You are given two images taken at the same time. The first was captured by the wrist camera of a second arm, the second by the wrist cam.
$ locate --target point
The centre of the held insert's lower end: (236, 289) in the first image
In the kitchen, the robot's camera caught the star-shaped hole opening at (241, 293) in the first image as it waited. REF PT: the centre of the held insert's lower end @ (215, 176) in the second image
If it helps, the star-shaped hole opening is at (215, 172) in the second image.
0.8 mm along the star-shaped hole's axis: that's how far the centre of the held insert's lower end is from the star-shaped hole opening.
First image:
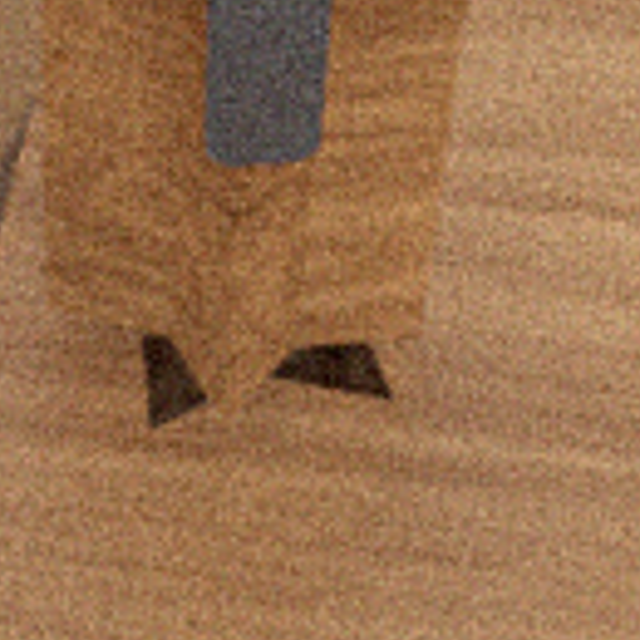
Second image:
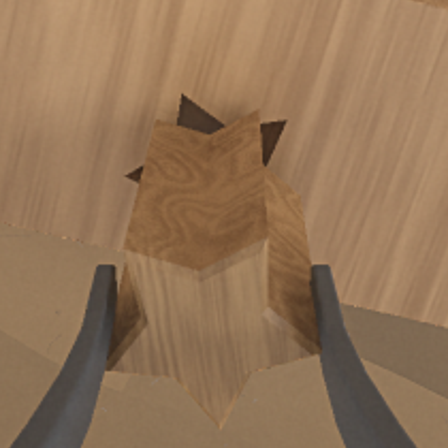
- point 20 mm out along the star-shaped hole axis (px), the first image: (248, 150)
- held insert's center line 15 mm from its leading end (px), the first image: (243, 180)
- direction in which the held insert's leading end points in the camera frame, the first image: [-0.07, 0.64, 0.77]
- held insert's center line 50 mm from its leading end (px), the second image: (207, 321)
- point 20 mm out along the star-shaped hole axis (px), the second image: (215, 220)
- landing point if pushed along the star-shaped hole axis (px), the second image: (215, 174)
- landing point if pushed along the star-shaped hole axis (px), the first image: (236, 294)
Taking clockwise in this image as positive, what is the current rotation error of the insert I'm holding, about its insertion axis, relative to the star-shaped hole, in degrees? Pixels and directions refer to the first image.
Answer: -22°
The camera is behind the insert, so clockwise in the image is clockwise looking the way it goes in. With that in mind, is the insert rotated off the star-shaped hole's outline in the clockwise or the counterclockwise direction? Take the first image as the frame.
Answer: It's rotated off in the counterclockwise direction.
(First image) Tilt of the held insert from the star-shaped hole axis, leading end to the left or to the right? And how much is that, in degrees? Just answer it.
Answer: left, 1 deg
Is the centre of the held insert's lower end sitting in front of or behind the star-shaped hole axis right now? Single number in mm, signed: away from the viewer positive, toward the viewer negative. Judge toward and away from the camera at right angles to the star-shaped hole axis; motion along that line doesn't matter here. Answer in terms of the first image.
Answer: 0
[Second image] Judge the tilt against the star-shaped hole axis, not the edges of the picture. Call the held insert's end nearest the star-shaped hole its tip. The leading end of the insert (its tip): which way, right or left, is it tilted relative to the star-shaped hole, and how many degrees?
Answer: Right, 2°
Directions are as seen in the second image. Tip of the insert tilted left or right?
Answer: Right
